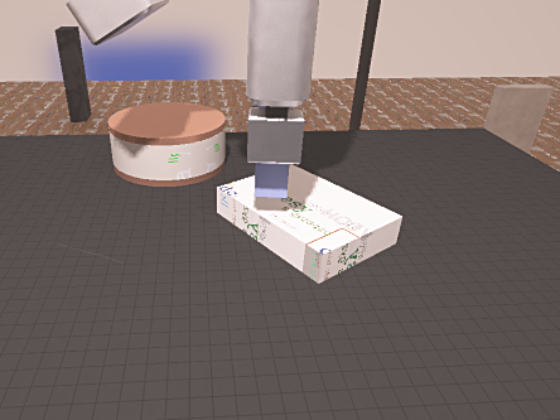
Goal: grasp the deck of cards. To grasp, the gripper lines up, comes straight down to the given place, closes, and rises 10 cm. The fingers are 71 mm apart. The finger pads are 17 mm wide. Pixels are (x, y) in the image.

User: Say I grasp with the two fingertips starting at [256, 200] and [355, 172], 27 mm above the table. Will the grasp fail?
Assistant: Yes
